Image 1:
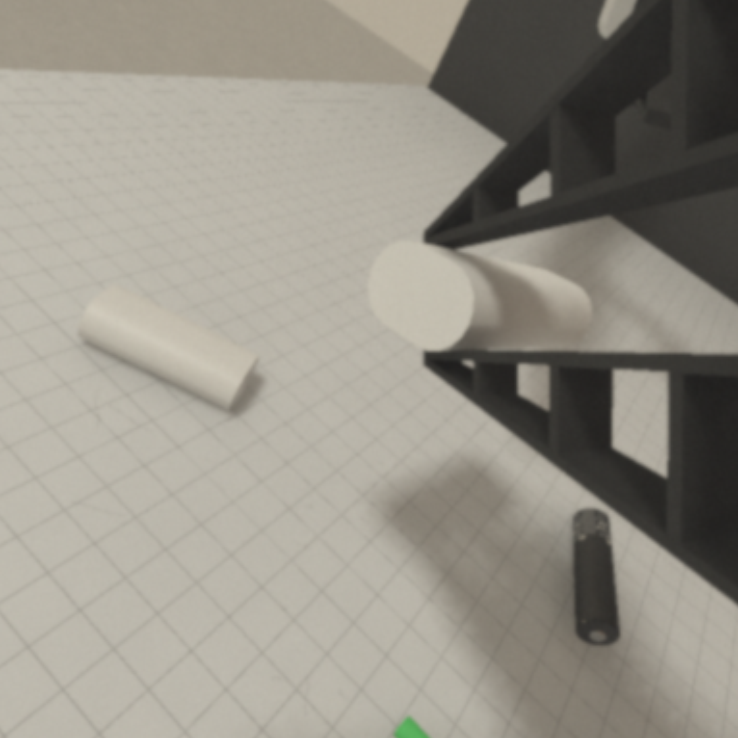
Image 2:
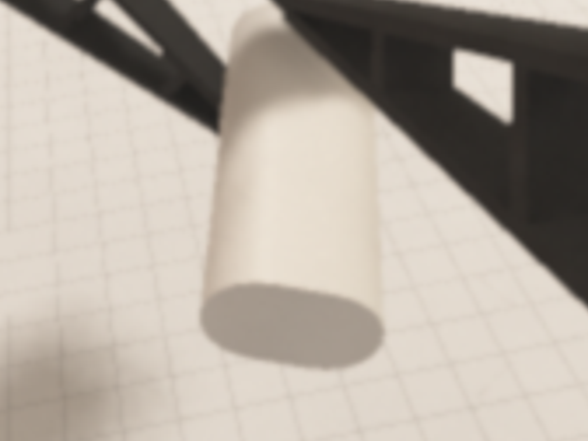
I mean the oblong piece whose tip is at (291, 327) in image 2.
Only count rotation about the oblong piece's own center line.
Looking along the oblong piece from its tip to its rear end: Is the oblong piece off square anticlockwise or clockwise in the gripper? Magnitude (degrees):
Anticlockwise, 27.6 deg
